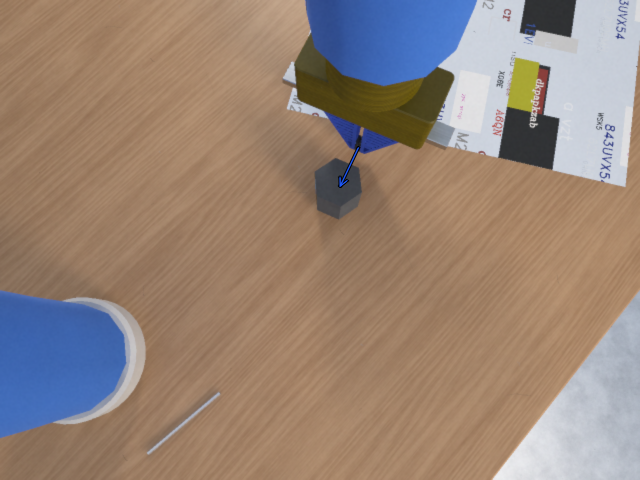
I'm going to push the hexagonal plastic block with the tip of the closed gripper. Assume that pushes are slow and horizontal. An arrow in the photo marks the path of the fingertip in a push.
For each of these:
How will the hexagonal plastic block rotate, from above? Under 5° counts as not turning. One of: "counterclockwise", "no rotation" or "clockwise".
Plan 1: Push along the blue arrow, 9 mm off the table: no rotation
